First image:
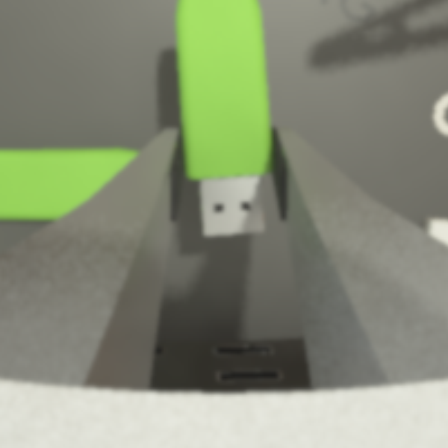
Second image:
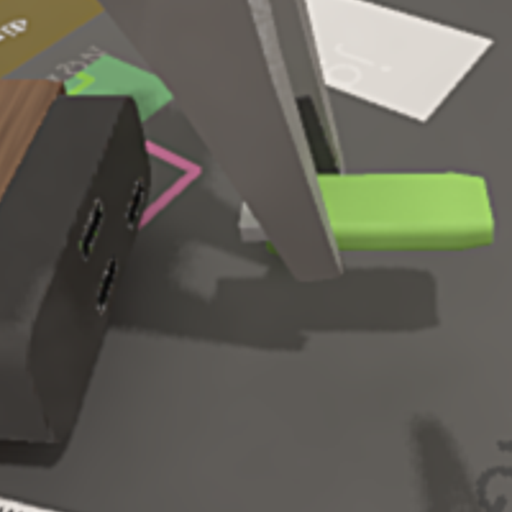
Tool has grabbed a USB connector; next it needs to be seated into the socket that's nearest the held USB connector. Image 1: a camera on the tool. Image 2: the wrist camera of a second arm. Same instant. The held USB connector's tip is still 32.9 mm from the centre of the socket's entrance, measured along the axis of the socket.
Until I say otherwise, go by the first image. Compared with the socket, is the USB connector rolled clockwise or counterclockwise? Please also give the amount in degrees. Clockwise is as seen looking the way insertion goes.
3 deg clockwise
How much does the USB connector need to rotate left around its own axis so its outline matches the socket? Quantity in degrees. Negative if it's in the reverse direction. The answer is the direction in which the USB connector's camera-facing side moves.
-3
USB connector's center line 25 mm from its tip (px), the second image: (361, 211)
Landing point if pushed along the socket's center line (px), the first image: (235, 381)
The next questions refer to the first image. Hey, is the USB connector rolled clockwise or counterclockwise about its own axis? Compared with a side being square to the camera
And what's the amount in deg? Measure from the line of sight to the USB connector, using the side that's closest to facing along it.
0 deg
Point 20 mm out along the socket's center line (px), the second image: (182, 232)
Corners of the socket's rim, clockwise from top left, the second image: (98, 199), (102, 215), (85, 260), (80, 243)
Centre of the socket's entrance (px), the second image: (92, 229)
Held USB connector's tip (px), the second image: (242, 213)
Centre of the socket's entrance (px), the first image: (249, 375)
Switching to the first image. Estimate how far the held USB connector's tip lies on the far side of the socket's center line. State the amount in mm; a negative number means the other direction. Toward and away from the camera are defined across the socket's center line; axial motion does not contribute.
-3
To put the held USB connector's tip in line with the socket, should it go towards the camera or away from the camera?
Away
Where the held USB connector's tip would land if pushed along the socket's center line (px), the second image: (93, 208)
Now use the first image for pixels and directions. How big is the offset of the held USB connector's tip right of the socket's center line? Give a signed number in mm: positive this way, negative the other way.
-3
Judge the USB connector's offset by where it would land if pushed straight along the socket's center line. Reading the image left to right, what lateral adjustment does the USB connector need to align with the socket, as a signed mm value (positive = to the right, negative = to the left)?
+3 mm
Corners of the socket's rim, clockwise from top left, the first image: (219, 372), (277, 370), (280, 378), (219, 380)
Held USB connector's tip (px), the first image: (234, 232)
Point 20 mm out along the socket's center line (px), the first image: (248, 289)
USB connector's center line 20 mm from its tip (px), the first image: (226, 136)
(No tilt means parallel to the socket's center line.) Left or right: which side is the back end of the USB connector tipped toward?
Left
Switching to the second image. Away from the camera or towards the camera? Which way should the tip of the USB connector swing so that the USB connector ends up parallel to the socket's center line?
Away
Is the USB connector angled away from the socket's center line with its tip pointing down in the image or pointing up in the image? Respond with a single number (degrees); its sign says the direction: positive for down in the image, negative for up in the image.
2
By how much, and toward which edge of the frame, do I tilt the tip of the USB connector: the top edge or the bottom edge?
2° toward the top edge
